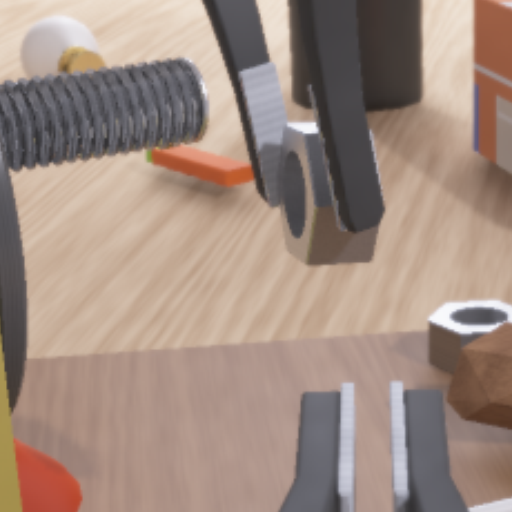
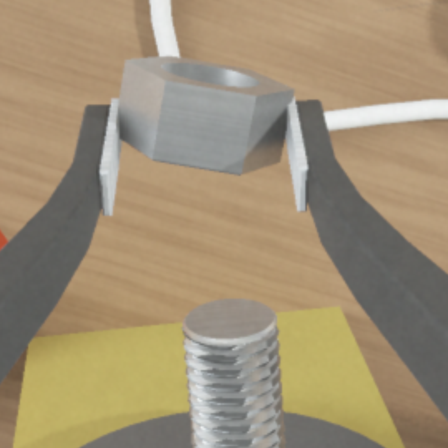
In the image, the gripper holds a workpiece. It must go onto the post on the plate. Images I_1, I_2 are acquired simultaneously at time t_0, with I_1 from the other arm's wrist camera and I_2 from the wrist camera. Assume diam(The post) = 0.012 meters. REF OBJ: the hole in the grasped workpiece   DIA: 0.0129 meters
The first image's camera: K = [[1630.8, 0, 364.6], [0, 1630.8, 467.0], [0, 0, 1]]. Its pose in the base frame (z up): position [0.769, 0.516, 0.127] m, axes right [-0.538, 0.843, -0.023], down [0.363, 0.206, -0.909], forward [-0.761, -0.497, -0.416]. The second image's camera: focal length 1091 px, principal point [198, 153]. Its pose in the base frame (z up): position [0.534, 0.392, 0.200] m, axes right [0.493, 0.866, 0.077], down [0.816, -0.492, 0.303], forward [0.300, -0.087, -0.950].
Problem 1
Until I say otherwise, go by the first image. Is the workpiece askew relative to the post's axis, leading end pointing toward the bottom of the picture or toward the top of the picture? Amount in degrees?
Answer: 6° up

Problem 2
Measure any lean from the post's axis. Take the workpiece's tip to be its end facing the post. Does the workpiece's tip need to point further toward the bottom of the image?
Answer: Yes

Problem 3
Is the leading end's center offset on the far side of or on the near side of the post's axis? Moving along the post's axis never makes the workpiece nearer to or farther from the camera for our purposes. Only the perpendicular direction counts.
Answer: Far side

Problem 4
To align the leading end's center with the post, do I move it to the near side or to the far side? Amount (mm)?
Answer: 5.7 mm to the near side

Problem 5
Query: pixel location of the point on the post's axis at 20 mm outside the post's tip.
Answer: [316, 81]

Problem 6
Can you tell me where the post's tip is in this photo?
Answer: [191, 99]

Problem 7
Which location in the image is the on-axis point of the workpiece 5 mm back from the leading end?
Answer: [327, 193]

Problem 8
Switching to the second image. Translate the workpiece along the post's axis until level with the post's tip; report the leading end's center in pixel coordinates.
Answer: [205, 265]

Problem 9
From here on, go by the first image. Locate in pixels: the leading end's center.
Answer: [294, 194]

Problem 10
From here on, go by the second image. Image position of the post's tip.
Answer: [229, 318]

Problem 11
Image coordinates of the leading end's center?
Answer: [196, 150]

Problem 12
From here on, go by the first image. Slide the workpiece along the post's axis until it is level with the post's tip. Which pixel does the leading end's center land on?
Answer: [194, 213]

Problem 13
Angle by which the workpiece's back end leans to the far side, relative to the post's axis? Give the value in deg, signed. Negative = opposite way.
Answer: -13

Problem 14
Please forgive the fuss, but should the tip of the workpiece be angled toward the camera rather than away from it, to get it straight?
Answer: Yes

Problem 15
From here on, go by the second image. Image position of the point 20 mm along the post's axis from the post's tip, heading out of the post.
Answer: [218, 162]

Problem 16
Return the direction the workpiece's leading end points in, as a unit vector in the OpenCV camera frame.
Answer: [-0.17, 0.96, 0.24]

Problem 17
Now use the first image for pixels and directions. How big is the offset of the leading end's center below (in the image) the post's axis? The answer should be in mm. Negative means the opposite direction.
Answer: +15.4

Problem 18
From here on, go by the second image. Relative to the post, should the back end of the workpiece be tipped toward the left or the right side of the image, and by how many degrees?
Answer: Toward the left side, 14 degrees

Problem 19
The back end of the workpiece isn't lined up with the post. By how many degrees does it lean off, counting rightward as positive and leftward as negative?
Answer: +14°
